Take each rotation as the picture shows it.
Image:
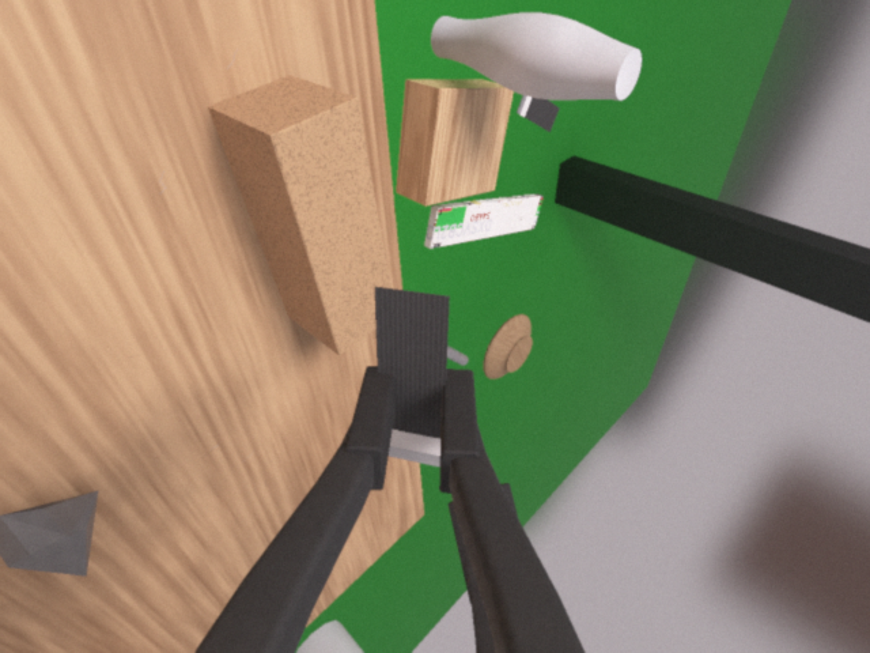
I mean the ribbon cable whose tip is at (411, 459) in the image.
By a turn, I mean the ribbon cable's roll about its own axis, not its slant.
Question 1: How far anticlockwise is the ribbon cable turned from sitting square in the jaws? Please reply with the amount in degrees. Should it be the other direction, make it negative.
-14
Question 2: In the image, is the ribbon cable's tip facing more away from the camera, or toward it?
away
